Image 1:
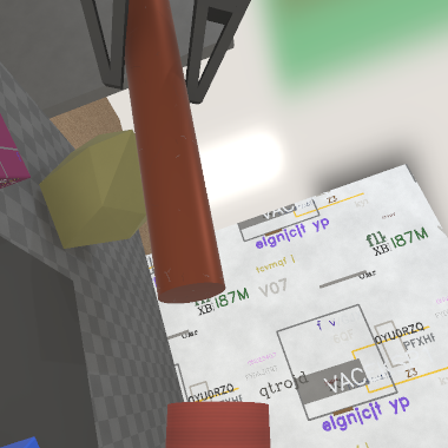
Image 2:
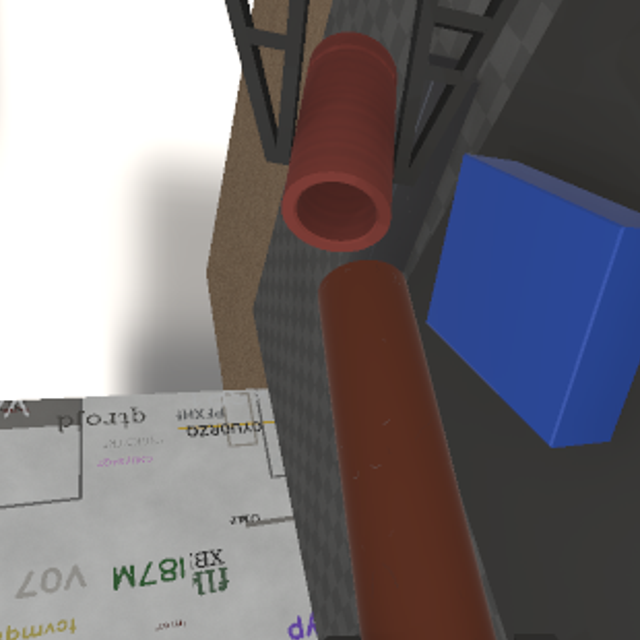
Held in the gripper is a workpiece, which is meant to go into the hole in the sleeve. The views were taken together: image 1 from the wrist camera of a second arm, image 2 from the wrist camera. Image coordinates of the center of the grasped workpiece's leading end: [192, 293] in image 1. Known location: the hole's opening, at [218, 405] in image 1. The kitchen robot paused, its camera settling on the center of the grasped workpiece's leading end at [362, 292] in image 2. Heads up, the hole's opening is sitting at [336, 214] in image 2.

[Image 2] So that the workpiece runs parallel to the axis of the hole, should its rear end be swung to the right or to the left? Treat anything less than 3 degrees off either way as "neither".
Left
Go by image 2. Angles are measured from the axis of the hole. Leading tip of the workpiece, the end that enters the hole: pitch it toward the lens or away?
Toward the lens
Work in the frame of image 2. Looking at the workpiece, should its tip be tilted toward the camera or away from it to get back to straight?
toward
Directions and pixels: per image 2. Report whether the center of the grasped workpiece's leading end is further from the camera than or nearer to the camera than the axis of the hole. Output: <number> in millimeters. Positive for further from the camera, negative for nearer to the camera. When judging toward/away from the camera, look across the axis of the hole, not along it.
-3.7
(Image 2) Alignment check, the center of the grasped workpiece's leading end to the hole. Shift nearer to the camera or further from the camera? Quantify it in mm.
3.7 mm further
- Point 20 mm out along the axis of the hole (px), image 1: [218, 285]
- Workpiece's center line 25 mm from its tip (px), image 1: [170, 163]
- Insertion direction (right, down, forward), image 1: [0.00, 0.93, -0.38]
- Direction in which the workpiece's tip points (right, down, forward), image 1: [0.18, 0.94, -0.28]
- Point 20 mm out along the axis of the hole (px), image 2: [323, 326]
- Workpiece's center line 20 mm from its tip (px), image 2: [388, 430]
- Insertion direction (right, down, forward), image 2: [-0.01, -0.81, 0.59]
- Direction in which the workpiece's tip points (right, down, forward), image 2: [-0.20, -0.75, 0.62]
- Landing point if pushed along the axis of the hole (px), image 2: [369, 199]
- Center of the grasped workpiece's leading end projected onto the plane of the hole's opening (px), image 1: [189, 403]
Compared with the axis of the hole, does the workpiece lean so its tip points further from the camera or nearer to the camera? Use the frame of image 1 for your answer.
Further
